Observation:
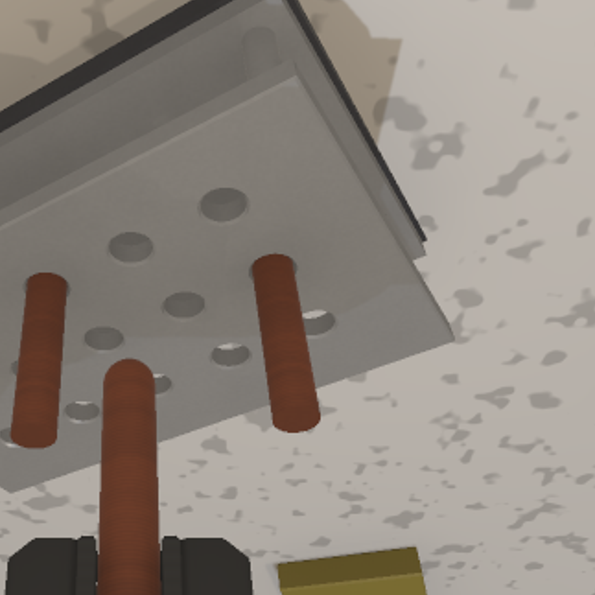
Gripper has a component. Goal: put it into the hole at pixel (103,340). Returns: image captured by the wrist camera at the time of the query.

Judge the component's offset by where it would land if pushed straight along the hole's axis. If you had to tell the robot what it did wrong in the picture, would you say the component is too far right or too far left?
I'd say it's too far right.
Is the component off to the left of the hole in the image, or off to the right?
It's off to the right.
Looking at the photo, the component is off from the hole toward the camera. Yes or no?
Yes
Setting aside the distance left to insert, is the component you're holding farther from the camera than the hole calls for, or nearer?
Nearer
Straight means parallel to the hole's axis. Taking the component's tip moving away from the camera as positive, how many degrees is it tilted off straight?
4°
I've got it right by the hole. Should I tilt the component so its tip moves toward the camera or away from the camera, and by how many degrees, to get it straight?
Tip toward the camera, 4°
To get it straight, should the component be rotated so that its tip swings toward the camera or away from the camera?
Toward the camera
